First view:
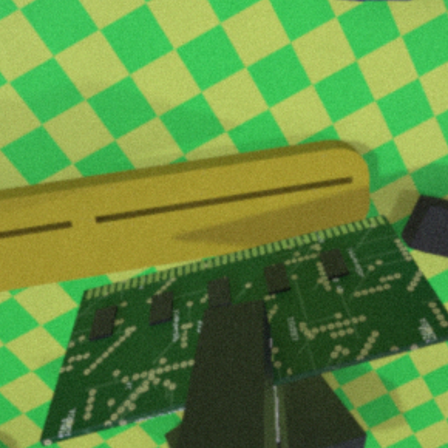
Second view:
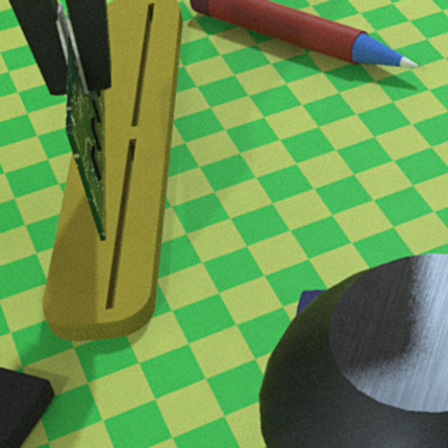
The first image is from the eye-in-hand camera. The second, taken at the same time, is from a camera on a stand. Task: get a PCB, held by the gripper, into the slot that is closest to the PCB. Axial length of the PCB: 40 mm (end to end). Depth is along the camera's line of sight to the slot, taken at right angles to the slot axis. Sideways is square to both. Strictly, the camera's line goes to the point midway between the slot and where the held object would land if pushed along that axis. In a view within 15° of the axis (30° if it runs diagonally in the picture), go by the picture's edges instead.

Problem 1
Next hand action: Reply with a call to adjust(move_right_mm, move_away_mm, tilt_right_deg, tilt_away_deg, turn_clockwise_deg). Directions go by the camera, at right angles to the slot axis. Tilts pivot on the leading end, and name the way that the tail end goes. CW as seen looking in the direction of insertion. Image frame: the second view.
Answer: adjust(0.1, 0.4, 0, -1, 6)

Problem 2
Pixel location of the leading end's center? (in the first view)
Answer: (235, 253)

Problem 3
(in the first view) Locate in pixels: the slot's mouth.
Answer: (226, 199)

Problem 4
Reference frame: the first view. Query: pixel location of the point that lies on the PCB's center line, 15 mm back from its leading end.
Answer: (240, 294)

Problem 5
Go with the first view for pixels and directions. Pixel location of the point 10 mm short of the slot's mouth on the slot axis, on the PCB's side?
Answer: (228, 217)

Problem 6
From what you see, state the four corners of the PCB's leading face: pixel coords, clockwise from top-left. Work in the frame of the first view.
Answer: (91, 288), (377, 215), (377, 220), (93, 292)

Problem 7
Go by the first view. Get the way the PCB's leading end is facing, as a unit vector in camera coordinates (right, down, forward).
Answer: [-0.10, -0.35, 0.93]

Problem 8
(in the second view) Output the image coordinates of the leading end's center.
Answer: (102, 153)

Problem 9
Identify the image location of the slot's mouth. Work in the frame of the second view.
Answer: (122, 217)

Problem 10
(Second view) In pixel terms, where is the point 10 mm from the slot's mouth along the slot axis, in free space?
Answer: (115, 194)

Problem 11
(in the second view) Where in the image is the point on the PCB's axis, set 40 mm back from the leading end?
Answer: (71, 45)

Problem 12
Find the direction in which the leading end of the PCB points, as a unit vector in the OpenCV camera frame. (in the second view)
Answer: [0.02, 0.72, 0.69]

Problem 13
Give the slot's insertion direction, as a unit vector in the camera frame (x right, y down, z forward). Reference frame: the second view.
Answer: [0.01, 0.71, 0.70]

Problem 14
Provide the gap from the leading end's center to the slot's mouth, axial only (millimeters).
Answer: 27.5 mm

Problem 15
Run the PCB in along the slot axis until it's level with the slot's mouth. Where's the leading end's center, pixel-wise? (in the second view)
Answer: (122, 217)

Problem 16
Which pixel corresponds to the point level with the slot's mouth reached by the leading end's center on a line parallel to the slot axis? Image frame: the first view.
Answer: (227, 199)

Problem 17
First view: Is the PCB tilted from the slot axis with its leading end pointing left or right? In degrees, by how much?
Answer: right, 1°
